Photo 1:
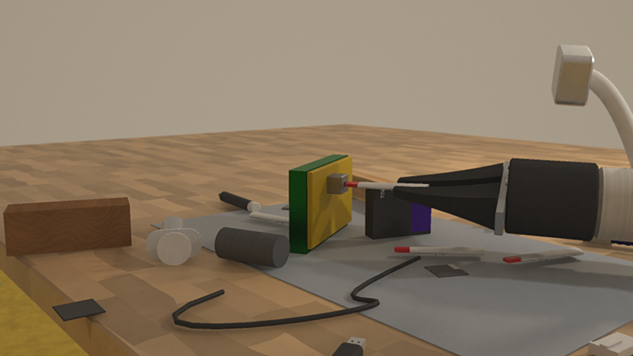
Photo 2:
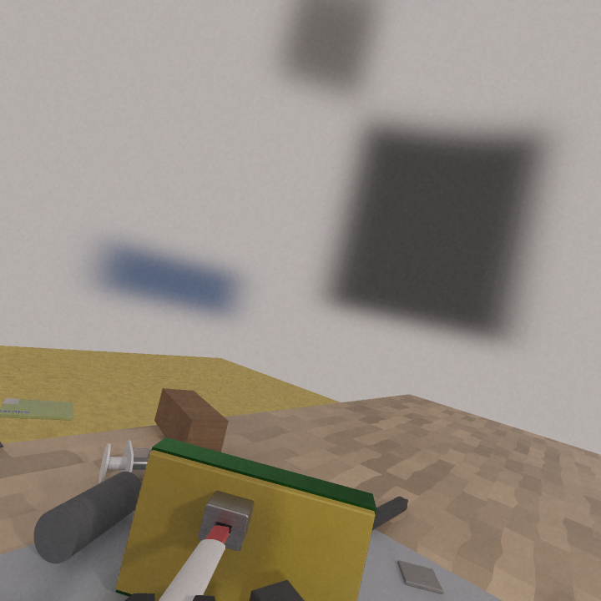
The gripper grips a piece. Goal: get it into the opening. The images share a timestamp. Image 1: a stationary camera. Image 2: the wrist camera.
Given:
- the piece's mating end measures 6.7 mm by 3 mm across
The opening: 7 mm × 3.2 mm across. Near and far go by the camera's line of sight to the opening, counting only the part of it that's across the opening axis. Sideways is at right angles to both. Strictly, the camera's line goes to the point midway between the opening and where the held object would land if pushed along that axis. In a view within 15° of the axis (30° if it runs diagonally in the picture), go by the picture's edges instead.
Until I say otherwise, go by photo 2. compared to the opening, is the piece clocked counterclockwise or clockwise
counterclockwise
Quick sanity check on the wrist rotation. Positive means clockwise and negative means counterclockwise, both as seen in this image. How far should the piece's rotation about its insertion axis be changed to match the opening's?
8°
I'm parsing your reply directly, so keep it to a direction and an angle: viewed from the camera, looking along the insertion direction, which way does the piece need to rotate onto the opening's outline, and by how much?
clockwise 8°
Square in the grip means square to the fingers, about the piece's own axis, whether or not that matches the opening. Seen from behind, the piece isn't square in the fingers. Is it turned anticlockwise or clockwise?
clockwise
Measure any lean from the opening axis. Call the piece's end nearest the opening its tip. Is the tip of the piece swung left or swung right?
It's swung right.
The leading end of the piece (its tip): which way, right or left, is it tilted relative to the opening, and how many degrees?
Right, 2°
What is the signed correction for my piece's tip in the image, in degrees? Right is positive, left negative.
-2°
